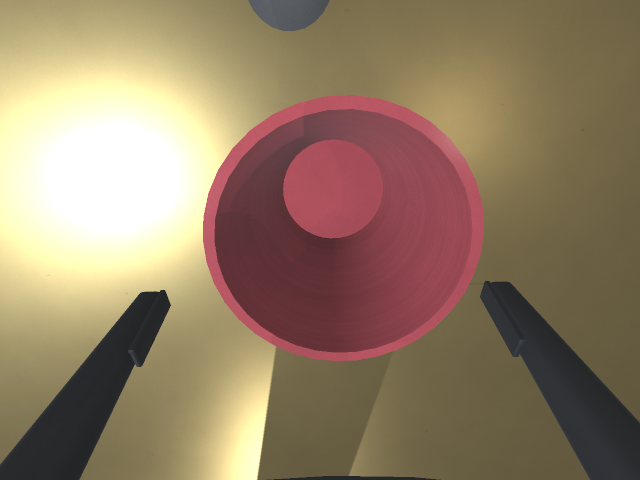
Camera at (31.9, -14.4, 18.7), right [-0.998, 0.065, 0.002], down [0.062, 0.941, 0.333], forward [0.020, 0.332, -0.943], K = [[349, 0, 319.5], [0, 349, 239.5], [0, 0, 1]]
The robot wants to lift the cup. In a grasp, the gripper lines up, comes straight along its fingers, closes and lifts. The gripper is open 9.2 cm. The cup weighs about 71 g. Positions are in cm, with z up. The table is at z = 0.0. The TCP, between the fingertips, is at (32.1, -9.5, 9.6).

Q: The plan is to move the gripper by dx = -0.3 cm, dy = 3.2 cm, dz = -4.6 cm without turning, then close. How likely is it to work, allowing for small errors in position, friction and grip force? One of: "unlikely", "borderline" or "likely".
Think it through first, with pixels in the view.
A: Open fingertips: (231, 308) and (436, 303)
Their height above the table: 4.9 cm
Way in: clear.
Between the pads: nothing. They close 0.2 cm to the side of it.
Answer: unlikely

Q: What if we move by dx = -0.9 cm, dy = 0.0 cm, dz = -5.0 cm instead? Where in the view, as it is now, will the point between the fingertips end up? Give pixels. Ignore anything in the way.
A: (344, 236)

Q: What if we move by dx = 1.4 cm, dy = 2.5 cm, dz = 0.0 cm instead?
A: (284, 366)

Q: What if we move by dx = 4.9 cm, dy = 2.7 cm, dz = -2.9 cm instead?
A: (204, 325)

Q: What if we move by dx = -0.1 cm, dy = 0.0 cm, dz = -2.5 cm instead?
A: (326, 259)

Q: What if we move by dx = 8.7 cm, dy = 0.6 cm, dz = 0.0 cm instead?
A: (41, 326)

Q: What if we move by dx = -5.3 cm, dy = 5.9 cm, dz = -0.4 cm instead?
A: (481, 426)

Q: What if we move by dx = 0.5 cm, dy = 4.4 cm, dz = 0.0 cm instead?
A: (319, 411)
